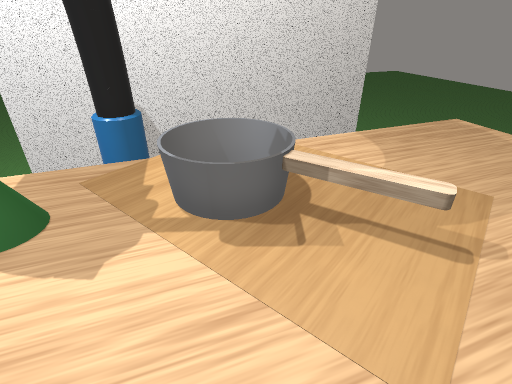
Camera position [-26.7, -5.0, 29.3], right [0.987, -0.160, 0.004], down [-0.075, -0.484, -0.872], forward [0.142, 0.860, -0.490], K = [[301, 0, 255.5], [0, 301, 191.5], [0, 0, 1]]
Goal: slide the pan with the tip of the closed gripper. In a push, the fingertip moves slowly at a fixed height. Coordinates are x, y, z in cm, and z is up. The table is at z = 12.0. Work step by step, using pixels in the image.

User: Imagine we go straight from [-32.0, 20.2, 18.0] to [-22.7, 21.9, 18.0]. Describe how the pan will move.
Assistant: Center of mass: [235, 171]
Path: [150, 170] to [252, 156]
Looking along the push, its line passes 4.3 cm right of the center of mass.
Pushing on the right turns it counterclockwise.
Answer: It slides, and turns counterclockwise by about 30° (seen from above).
